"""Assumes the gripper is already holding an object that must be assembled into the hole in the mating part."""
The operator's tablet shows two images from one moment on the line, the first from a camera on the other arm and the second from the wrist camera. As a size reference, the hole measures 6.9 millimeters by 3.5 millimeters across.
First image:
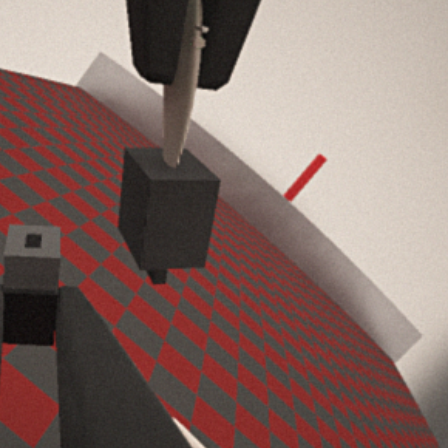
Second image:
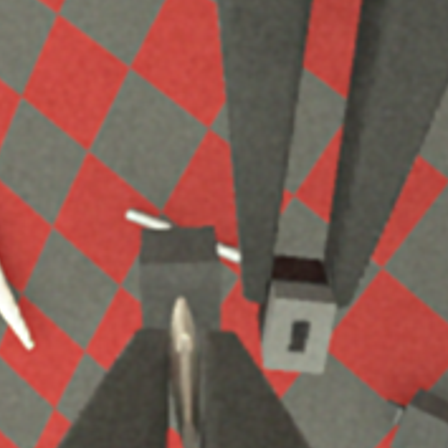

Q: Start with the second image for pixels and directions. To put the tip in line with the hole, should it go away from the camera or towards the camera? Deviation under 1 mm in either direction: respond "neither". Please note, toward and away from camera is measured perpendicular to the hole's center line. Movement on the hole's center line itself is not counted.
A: away
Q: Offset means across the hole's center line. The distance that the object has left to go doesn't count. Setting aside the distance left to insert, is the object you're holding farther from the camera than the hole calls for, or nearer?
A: Nearer
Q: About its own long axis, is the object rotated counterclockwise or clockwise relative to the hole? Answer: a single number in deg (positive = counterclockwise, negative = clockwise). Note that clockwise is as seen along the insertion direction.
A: 8
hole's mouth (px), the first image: (33, 240)
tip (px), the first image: (154, 276)
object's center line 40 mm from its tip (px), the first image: (180, 74)
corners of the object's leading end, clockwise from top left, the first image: (144, 269), (156, 268), (165, 284), (153, 285)
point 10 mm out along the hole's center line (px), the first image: (35, 197)
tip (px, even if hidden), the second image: (178, 258)
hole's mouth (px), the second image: (299, 336)
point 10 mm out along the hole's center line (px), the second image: (305, 362)
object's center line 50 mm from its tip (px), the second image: (186, 398)
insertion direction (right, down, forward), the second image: [-0.07, -0.49, 0.87]
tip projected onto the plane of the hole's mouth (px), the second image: (178, 258)
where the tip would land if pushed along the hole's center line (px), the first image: (154, 277)
